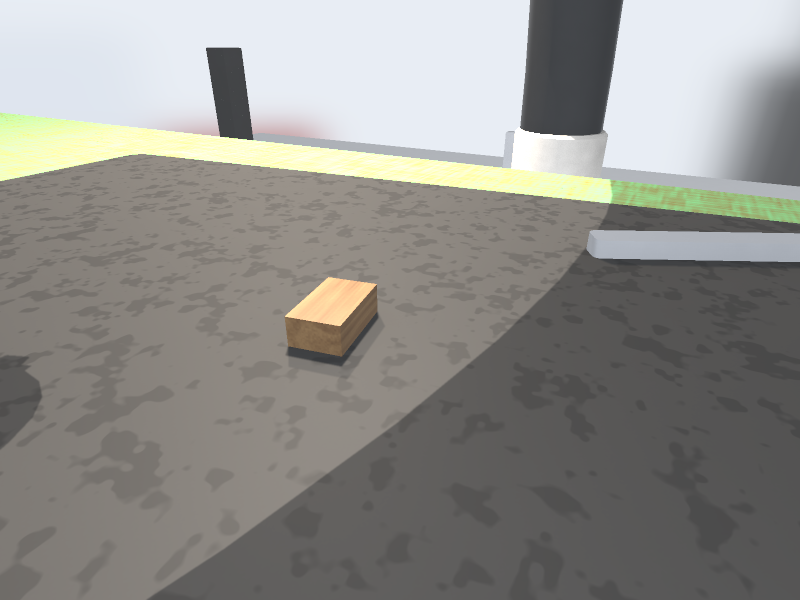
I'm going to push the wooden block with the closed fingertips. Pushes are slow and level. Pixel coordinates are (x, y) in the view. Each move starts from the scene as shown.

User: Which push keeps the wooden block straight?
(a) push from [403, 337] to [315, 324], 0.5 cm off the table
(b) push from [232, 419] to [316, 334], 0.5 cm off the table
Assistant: (b)

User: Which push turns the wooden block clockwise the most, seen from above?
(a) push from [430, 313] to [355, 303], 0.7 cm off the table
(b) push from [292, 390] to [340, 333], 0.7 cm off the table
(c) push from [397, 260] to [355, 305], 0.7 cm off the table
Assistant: (c)
